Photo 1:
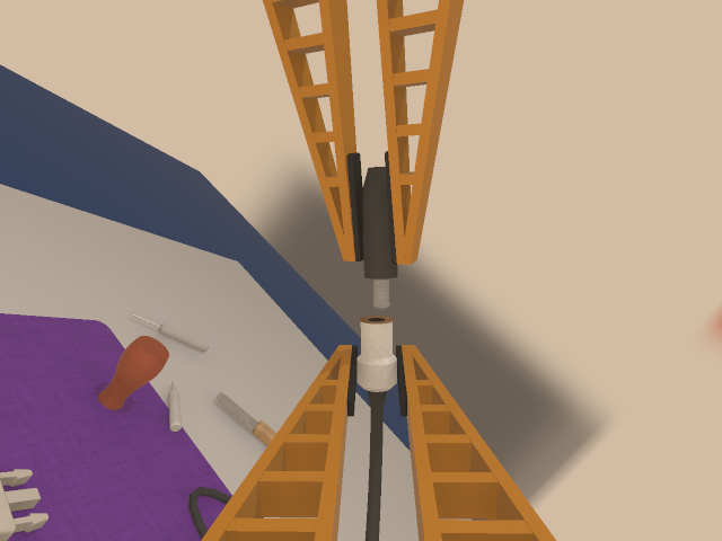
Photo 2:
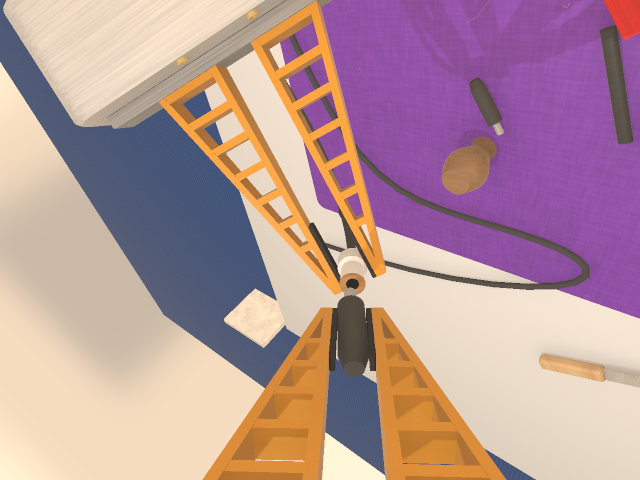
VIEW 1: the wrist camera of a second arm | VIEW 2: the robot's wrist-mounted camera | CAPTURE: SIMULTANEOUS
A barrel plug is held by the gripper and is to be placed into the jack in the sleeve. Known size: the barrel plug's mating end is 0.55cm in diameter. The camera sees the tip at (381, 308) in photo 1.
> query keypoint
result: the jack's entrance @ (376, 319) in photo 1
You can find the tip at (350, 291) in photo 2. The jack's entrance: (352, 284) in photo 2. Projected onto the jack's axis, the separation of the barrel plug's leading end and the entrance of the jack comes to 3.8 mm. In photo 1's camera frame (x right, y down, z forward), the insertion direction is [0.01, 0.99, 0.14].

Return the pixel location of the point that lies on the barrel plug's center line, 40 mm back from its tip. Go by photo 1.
(379, 191)
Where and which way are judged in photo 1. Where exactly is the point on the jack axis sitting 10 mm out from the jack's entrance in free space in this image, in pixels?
(376, 291)
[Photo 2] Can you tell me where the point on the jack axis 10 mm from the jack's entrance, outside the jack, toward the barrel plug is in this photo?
(352, 296)
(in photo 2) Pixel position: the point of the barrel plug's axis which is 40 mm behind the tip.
(353, 353)
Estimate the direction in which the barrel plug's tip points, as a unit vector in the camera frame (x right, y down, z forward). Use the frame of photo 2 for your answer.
[0.03, -0.46, 0.89]
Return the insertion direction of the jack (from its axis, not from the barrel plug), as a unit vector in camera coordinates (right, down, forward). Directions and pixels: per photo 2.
[0.06, -0.44, 0.90]
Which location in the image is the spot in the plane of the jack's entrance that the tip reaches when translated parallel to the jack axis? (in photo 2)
(350, 287)
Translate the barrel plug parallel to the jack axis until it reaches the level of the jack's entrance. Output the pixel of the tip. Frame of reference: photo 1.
(381, 319)
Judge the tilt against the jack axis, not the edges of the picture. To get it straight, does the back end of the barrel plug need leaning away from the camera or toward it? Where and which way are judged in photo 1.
Toward the camera
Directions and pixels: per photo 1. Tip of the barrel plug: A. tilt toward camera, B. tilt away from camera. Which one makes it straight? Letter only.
B
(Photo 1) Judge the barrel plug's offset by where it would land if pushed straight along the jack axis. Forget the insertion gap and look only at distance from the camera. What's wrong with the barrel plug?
Too far from the camera.
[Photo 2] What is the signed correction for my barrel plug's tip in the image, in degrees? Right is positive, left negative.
2°
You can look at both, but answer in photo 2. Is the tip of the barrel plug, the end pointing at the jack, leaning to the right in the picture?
No
